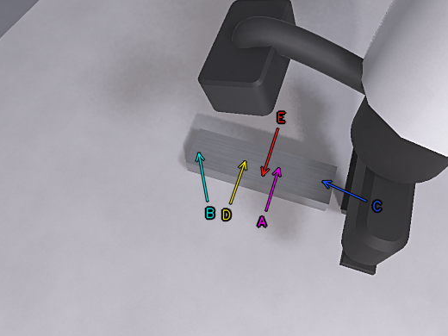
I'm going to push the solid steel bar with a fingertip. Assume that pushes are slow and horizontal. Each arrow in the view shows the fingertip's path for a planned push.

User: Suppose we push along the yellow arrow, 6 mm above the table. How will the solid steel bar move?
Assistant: It slides, and turns clockwise by about 25° (seen from above).
